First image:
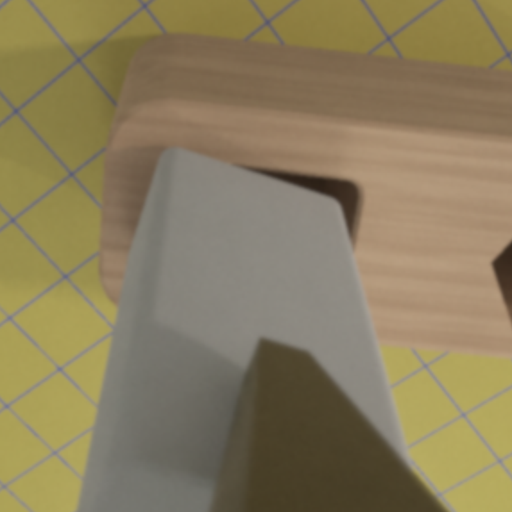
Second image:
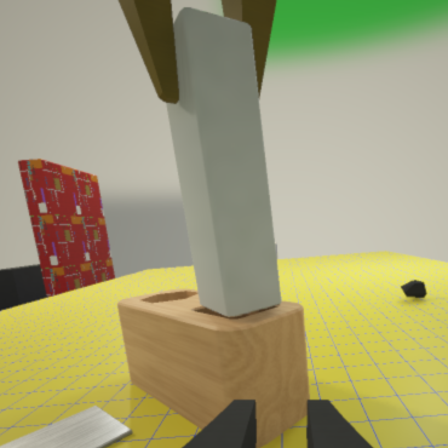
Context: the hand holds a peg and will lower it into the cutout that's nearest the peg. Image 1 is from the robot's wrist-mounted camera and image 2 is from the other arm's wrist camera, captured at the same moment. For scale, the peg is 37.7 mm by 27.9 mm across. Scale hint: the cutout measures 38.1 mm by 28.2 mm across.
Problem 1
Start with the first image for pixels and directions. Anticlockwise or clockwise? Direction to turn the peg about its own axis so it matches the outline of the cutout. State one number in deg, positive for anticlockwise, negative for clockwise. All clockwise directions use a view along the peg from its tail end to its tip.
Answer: 12
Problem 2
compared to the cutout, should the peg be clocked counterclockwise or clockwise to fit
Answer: counterclockwise
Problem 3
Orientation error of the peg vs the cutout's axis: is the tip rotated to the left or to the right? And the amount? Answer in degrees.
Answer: 0°
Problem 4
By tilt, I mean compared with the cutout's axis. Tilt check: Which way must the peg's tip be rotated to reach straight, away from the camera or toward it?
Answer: The tip must be rotated 2° toward the camera.
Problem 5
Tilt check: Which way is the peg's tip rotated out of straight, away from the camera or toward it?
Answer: The tip is rotated 2° away from the camera.
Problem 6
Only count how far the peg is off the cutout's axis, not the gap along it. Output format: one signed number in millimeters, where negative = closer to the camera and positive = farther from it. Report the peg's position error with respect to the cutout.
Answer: -2
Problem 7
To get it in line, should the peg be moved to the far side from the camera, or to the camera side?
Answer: To the far side from the camera, 2 mm.
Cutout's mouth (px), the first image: (258, 237)
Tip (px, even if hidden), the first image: (233, 234)
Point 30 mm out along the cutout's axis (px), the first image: (262, 304)
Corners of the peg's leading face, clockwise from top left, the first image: (167, 146), (340, 203), (294, 316), (128, 265)
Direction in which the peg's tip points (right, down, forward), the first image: [0.01, -0.49, 0.87]
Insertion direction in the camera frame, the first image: [0.01, -0.52, 0.85]
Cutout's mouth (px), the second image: (234, 307)
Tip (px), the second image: (239, 304)
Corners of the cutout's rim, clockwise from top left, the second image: (189, 309), (234, 298), (281, 305), (235, 319)
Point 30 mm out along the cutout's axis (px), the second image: (228, 247)
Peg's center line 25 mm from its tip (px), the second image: (232, 253)
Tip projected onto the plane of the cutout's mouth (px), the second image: (239, 309)
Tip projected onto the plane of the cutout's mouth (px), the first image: (233, 230)
